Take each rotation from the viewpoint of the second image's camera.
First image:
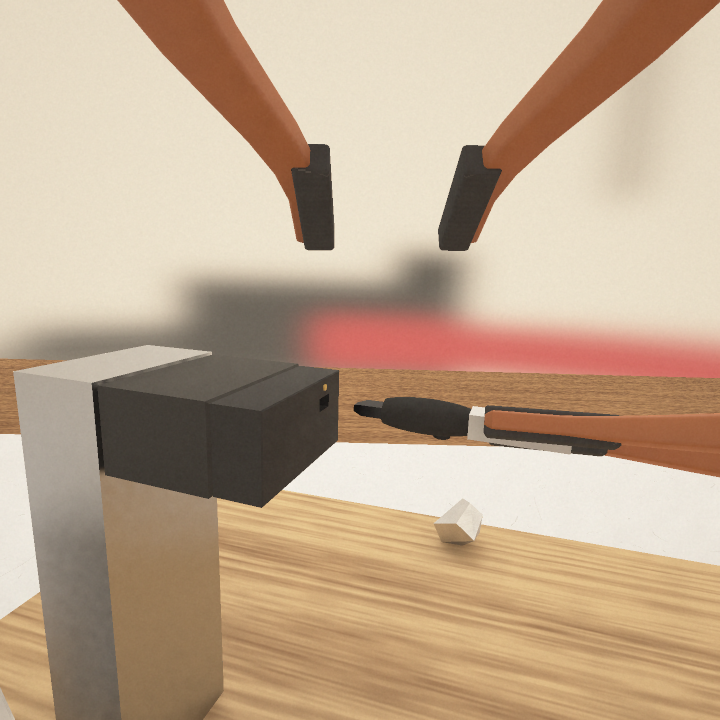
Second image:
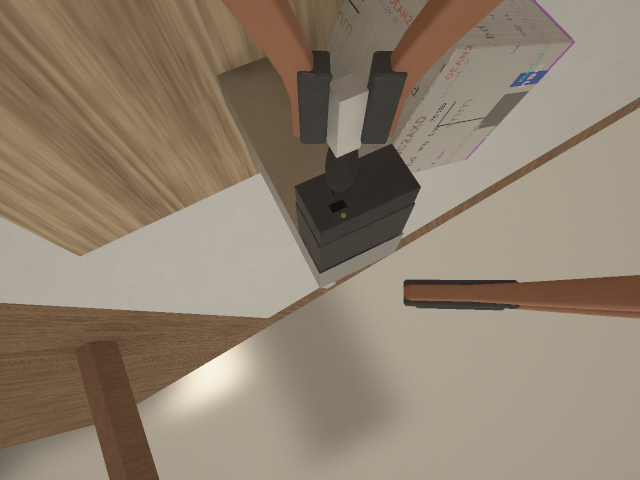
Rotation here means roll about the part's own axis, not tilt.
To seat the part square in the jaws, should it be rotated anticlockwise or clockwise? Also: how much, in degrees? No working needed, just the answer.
26 degrees clockwise
